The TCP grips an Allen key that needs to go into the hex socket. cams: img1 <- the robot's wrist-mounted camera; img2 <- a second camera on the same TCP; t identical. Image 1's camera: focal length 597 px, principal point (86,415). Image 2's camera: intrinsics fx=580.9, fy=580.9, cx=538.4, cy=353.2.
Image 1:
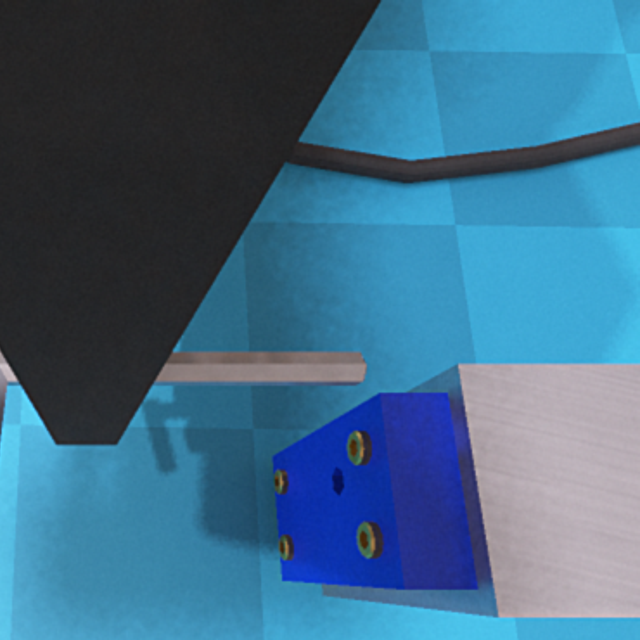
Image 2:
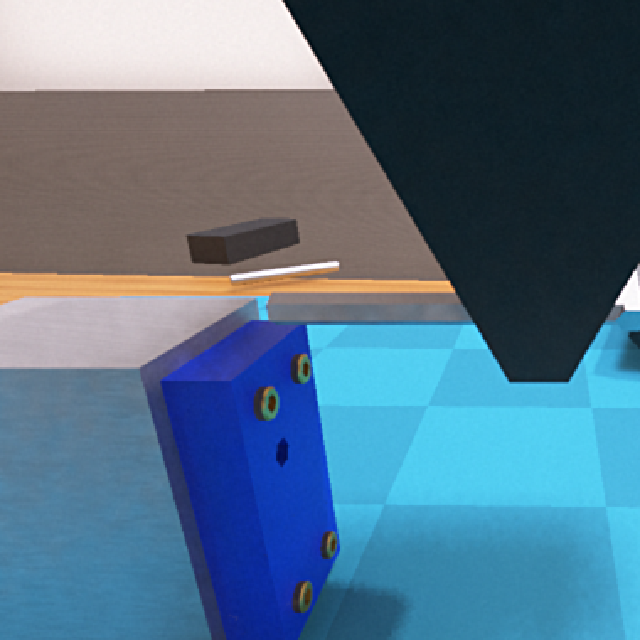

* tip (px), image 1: (360,369)
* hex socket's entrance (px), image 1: (337,481)
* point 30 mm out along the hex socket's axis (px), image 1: (116,481)
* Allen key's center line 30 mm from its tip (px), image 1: (68,369)
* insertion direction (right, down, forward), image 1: [1.00, 0.00, 0.00]
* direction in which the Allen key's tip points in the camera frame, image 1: [1.00, 0.00, 0.00]
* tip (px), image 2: (272,308)
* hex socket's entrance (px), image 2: (282,452)
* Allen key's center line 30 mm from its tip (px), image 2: (556,308)
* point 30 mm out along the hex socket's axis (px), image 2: (507,452)
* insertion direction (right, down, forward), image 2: [-1.00, 0.00, 0.00]
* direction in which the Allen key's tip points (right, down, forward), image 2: [-1.00, 0.00, 0.00]
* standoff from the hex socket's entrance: 6 mm
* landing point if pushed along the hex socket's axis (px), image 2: (215,308)
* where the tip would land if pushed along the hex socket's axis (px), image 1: (418,369)
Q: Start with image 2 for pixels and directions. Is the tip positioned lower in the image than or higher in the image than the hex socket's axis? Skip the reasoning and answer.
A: higher
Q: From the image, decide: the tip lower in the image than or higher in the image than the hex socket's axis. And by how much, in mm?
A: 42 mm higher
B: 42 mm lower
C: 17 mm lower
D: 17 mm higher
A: D
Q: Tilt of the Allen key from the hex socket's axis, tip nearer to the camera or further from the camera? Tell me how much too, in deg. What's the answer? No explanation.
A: 0°
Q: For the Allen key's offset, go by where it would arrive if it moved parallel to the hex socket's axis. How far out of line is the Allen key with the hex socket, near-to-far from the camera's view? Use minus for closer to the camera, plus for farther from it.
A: -17 mm
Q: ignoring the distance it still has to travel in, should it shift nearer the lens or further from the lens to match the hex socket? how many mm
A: further from the lens, 17 mm
